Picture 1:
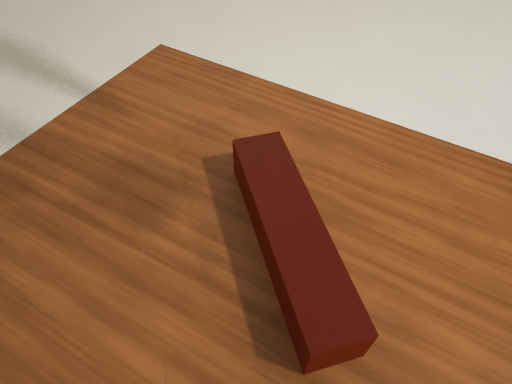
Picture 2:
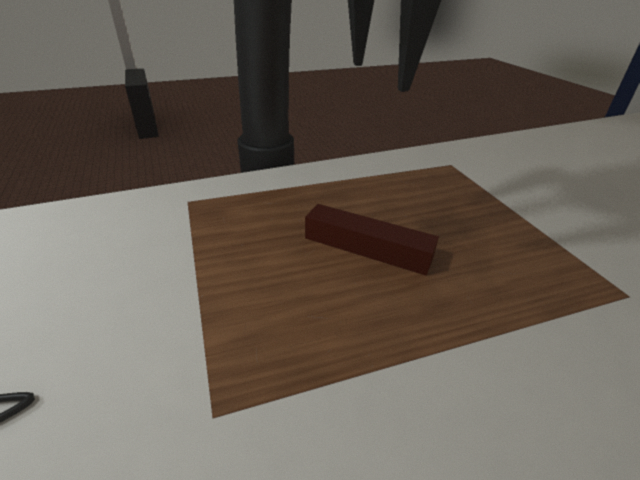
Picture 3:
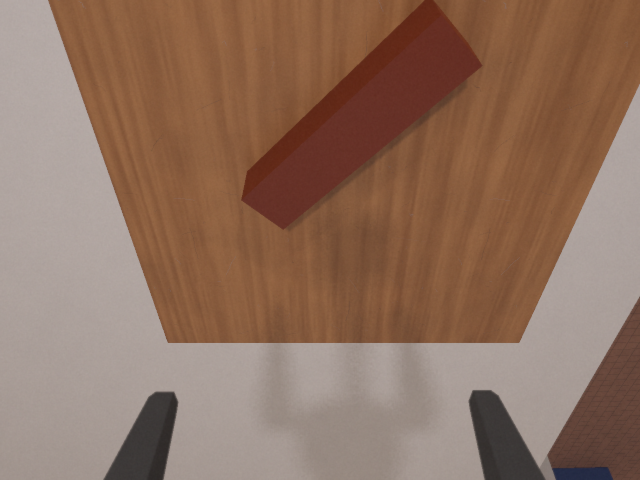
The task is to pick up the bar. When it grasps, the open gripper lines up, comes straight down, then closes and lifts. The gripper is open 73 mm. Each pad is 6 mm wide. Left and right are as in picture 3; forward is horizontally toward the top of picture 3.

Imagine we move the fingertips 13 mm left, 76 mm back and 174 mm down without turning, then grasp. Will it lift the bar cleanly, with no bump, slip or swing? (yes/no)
no

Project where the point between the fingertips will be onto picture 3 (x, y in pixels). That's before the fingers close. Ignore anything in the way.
[300, 205]
